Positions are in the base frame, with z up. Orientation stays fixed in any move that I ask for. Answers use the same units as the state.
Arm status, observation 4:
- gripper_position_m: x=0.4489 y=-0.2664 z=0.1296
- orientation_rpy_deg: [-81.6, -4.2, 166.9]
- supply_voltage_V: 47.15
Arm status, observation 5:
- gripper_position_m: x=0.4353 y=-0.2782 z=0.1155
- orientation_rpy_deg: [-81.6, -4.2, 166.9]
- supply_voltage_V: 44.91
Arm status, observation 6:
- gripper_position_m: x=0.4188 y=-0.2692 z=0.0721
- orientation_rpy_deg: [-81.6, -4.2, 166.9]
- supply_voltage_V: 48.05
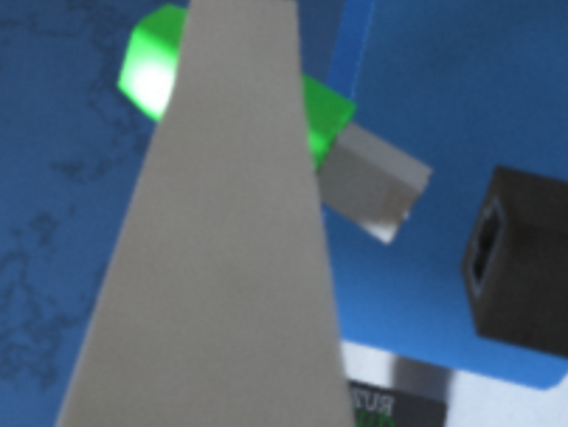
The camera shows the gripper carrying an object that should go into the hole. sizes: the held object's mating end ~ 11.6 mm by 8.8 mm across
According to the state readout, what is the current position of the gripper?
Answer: x=0.4188 y=-0.2692 z=0.0721
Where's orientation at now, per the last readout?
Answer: [-81.6, -4.2, 166.9]
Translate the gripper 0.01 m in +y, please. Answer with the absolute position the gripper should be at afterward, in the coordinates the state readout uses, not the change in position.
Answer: x=0.4188 y=-0.2592 z=0.0721
